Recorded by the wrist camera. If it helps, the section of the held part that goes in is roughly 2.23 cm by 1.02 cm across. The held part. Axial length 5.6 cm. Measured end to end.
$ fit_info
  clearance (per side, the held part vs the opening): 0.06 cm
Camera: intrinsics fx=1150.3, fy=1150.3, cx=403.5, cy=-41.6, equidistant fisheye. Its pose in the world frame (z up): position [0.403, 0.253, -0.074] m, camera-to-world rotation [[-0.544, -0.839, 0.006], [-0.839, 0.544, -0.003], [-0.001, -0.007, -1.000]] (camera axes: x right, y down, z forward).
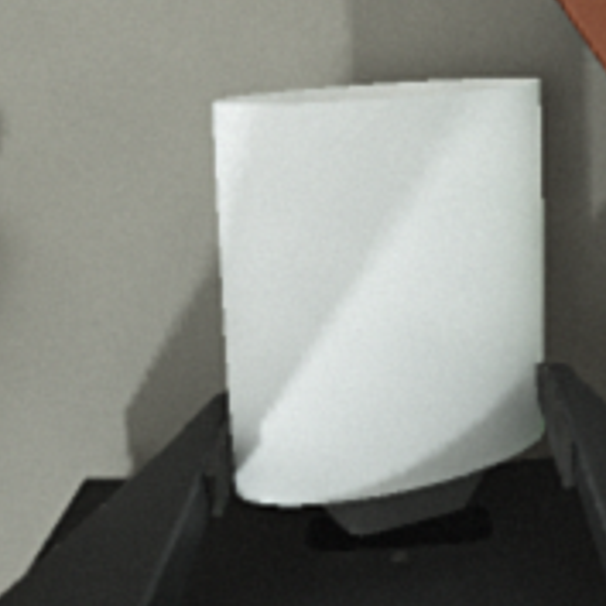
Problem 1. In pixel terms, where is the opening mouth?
(400, 525)

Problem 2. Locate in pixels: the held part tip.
(399, 511)

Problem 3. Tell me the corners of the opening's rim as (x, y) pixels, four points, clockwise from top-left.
(313, 511), (487, 499), (493, 538), (306, 550)

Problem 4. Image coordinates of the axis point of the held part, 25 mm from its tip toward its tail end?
(394, 336)

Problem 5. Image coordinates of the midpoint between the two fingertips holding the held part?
(391, 396)

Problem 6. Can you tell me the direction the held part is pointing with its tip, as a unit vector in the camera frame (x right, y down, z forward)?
[0.03, 1.00, -0.02]

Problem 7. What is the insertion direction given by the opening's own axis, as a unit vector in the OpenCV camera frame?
[0.08, 1.00, -0.01]

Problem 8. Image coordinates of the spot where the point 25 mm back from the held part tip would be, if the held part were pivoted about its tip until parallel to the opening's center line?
(384, 337)

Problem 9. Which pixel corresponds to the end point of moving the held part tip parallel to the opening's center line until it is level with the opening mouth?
(400, 515)

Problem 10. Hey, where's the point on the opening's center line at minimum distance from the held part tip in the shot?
(399, 521)

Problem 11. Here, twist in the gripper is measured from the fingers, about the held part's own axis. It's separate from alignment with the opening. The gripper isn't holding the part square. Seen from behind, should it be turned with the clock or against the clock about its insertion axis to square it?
It should be turned with the clock.

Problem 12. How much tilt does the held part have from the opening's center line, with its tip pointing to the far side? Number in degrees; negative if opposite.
-1

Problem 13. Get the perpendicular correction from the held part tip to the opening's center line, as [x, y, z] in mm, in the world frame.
[0.0, 0.0, 3.1]

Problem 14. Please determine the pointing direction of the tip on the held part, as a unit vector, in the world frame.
[-0.85, 0.52, 0.02]

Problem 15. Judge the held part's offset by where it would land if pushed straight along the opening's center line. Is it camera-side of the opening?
No.

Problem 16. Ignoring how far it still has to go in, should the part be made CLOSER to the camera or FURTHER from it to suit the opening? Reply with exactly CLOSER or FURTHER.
CLOSER

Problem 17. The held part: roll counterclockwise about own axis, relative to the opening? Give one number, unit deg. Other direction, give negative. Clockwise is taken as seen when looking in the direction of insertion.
29

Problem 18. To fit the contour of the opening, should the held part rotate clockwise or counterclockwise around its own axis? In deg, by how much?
29° clockwise

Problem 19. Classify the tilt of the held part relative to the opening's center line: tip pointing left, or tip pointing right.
Left

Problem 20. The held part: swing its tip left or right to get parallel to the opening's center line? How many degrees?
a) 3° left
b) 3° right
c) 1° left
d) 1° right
b

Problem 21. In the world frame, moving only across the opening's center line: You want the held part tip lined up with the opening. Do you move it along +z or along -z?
+z

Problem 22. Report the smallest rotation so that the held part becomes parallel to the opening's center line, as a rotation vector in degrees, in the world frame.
[0, -1, 3]

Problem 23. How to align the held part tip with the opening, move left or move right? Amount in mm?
0.1 mm left

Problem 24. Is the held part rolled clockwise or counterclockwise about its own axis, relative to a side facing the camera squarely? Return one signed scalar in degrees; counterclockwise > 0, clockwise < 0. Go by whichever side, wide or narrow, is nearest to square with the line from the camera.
28
